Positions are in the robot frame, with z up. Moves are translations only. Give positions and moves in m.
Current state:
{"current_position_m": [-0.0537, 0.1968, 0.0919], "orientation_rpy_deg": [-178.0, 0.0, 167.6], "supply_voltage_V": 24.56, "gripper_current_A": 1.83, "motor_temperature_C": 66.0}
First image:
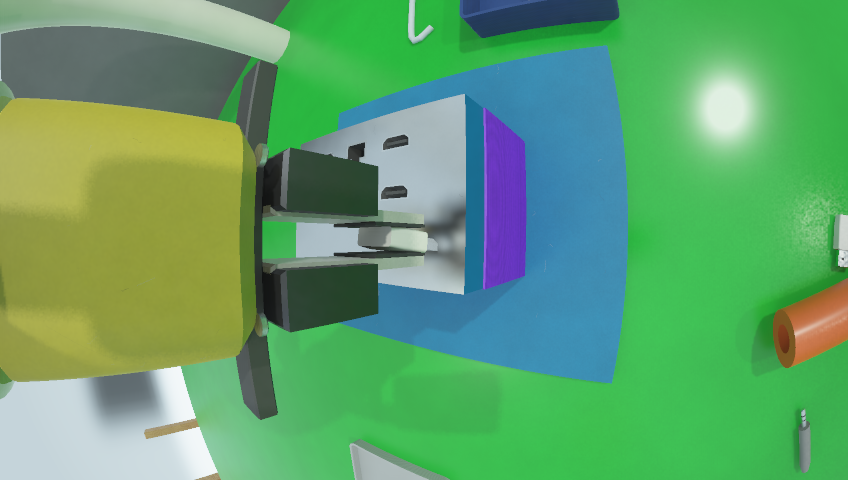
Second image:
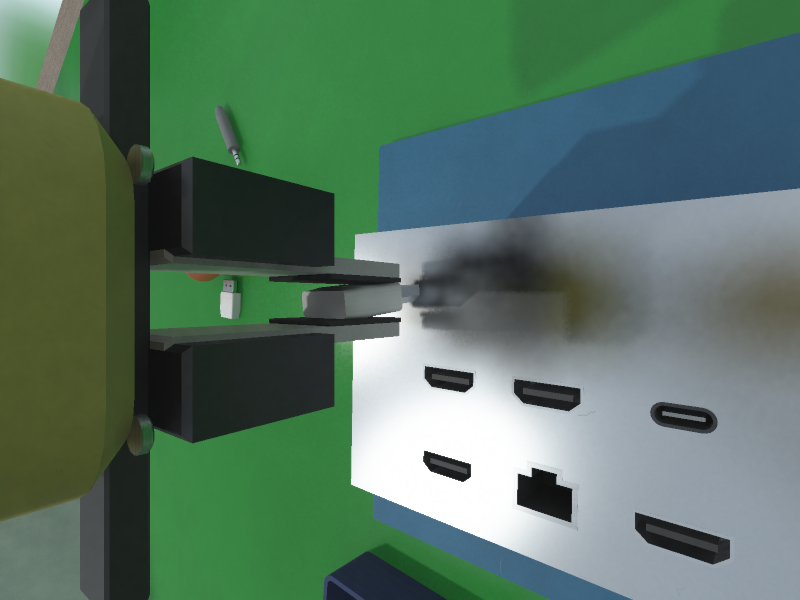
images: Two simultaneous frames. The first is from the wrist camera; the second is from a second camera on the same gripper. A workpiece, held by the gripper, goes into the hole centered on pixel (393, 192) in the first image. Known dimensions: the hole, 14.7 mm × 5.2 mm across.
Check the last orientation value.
[-178.0, 0.0, 167.6]
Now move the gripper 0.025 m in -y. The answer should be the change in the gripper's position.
[0.0000, -0.0250, 0.0000]
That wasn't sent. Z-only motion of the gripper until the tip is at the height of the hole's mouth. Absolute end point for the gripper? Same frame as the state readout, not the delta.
[-0.0537, 0.1968, 0.0915]
